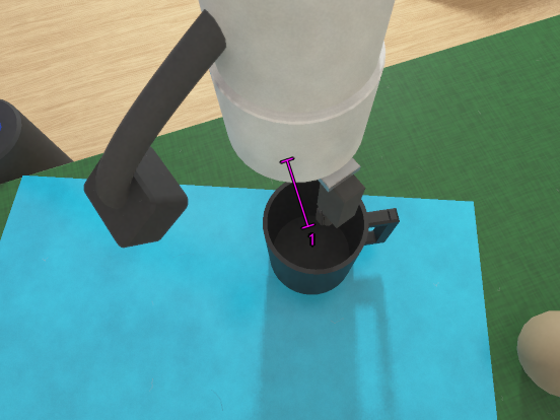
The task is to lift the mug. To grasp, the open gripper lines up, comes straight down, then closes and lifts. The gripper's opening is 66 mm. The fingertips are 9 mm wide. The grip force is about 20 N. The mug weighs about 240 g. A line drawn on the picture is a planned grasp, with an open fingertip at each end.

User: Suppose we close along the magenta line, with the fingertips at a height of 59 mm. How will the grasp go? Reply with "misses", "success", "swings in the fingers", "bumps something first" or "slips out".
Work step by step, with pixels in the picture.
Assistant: Open fingertips: [287, 160] and [308, 226]
Way in: clear.
The fingers overlap it by 36 mm from their tips.
Width at the pads: 4 mm
Once gripped, the pads press on it about 5° from head-on.
Weight: about 240 g
Center of mass: [319, 240], 40 mm horizontally from the middle of where it's gripped
The pads can hold that.
Answer: success
